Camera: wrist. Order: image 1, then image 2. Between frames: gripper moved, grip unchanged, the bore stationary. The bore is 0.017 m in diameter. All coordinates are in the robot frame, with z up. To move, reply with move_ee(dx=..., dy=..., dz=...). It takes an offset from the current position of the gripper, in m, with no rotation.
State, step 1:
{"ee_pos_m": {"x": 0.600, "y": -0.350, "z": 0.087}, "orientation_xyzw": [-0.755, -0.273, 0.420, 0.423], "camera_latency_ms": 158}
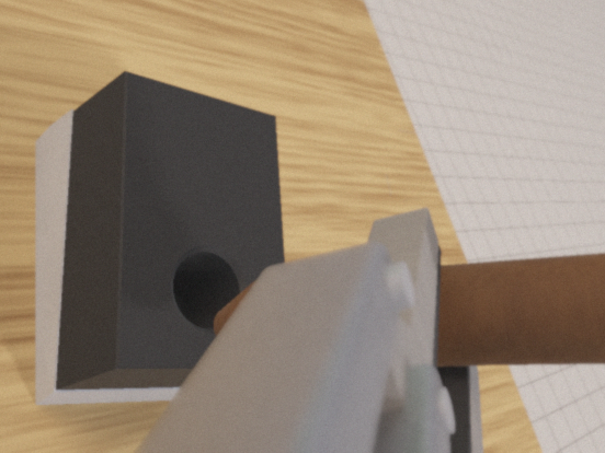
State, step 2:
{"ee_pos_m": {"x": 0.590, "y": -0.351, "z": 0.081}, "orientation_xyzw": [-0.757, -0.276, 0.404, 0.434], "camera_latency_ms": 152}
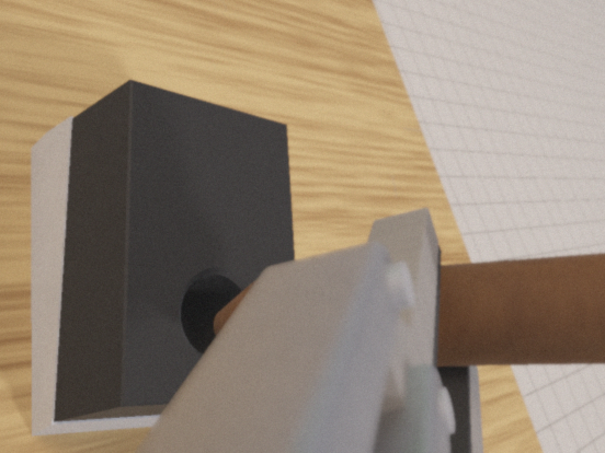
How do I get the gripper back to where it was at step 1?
move_ee(dx=0.010, dy=0.001, dz=0.006)
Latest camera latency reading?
152 ms
